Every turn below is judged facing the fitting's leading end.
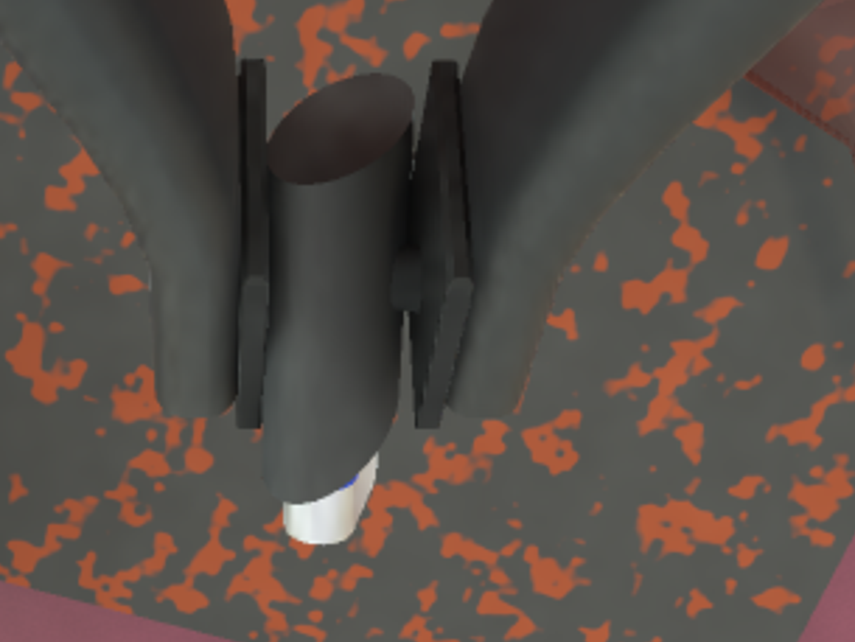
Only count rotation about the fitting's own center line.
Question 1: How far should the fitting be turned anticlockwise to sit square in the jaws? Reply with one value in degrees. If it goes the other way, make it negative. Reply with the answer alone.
-16
